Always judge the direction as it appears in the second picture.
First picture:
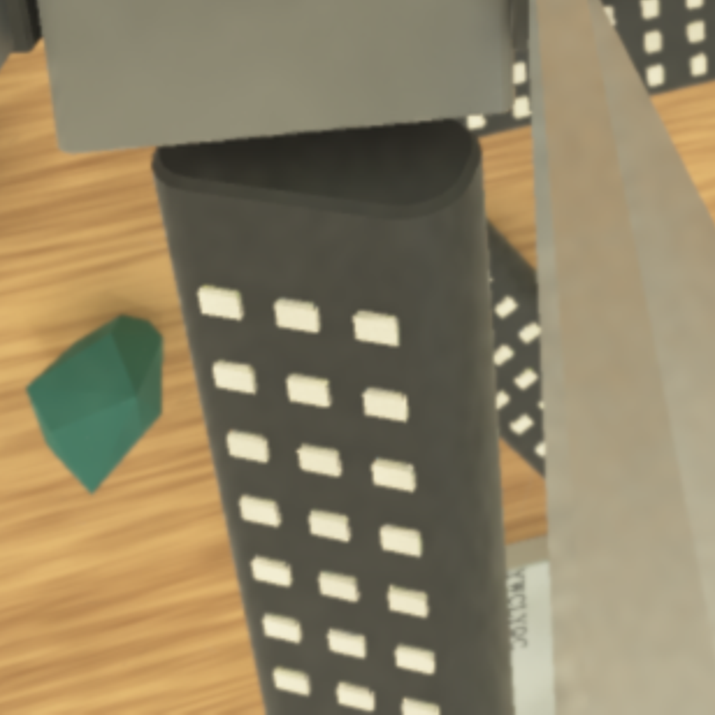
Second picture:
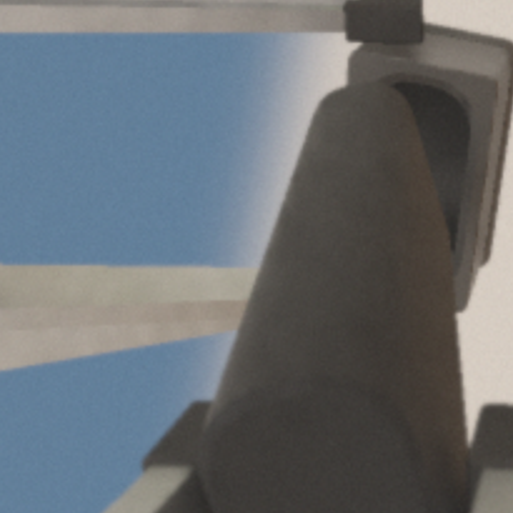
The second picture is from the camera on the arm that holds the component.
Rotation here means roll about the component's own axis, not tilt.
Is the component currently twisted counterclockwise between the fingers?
Yes

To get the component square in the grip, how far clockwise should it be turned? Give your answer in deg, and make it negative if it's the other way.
13
